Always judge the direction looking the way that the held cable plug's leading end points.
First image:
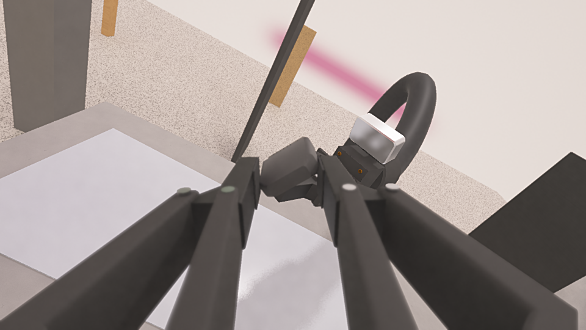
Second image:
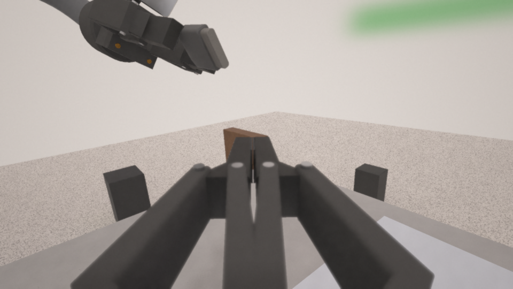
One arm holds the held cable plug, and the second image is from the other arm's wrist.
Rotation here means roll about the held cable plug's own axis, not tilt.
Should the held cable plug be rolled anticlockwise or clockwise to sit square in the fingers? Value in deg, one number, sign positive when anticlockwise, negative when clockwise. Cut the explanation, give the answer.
-31
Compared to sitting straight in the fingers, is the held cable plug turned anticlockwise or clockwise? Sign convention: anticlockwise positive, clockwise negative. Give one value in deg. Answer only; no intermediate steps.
31
